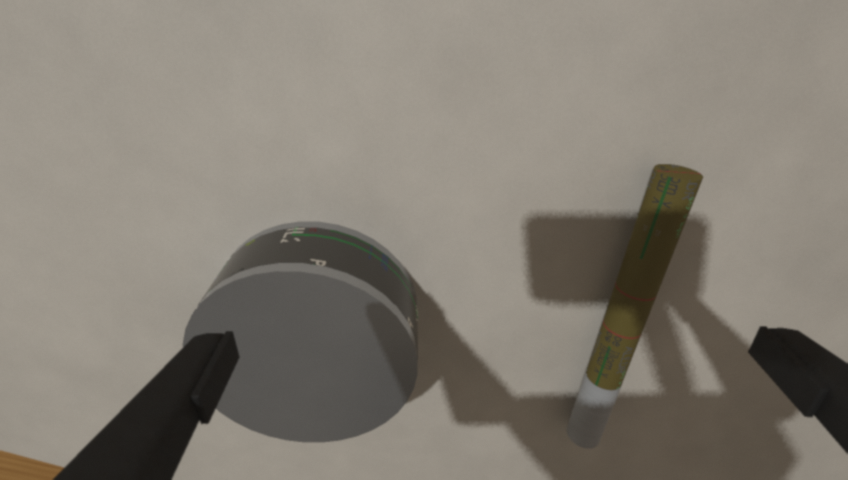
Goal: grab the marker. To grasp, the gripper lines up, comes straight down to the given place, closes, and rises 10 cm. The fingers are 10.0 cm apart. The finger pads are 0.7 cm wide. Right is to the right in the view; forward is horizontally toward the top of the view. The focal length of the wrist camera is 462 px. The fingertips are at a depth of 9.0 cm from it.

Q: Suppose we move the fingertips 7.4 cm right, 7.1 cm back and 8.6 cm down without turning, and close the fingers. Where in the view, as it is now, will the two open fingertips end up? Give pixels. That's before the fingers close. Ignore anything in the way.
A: (509, 330) and (738, 328)

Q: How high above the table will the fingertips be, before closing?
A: 0.7 cm

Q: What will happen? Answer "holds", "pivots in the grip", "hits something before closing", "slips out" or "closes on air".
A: holds

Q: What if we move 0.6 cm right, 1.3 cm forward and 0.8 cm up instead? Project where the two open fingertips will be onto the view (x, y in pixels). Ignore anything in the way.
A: (238, 317) and (847, 311)

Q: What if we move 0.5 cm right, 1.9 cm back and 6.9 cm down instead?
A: (331, 247) and (621, 245)

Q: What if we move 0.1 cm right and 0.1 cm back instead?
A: (244, 348) and (755, 343)

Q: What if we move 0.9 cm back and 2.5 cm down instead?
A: (277, 301) and (678, 298)
